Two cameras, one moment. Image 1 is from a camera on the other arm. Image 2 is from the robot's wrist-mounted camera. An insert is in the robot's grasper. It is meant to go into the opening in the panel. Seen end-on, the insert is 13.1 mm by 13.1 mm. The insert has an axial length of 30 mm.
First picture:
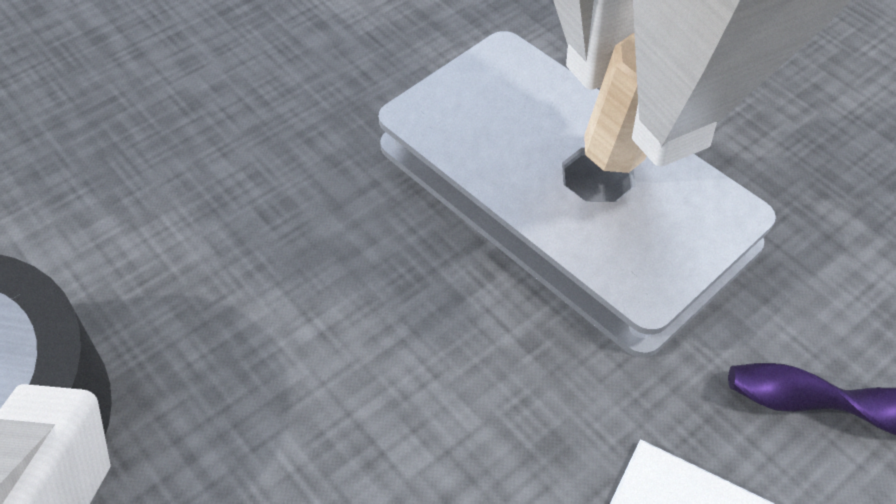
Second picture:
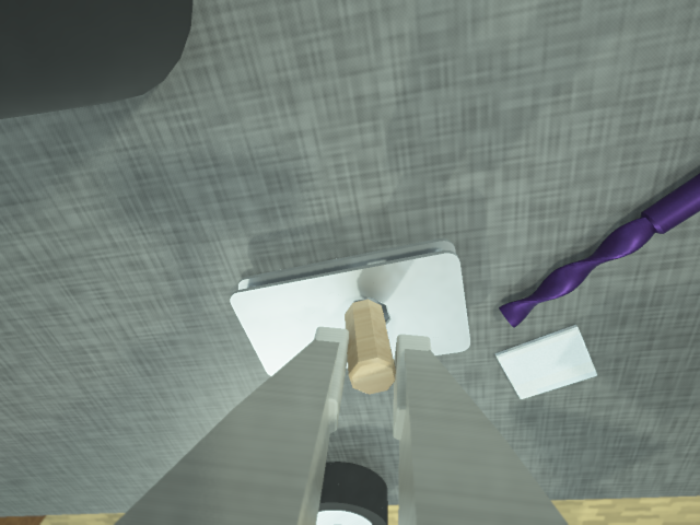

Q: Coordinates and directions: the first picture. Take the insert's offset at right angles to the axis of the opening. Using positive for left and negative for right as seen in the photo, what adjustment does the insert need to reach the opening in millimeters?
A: +2 mm
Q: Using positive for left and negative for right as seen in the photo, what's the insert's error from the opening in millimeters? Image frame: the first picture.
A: -2 mm
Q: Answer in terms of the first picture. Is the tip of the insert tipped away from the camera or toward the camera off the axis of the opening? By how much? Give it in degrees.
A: away, 4°
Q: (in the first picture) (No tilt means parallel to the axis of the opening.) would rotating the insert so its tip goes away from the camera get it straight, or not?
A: no
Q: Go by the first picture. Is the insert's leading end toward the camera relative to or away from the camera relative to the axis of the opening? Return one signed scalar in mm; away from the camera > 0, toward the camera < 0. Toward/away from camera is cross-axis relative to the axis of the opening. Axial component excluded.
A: 4
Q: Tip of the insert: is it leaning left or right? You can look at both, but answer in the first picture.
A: Left.
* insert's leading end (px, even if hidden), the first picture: (613, 149)
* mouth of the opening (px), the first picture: (598, 174)
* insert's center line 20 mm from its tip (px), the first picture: (637, 89)
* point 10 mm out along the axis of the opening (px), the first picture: (604, 143)
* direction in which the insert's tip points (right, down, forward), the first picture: [-0.09, 0.52, 0.85]
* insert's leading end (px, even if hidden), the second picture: (364, 314)
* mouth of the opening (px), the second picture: (368, 316)
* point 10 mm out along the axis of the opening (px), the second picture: (367, 334)
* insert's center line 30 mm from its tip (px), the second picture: (373, 378)
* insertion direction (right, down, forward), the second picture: [0.06, -0.51, 0.86]
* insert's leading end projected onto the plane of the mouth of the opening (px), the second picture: (364, 306)
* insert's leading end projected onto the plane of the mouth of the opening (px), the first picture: (610, 163)
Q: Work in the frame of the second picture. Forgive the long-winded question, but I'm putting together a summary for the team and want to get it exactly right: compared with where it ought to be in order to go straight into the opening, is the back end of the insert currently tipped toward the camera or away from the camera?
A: Toward
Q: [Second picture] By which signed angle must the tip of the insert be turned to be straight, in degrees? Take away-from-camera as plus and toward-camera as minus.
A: -2°
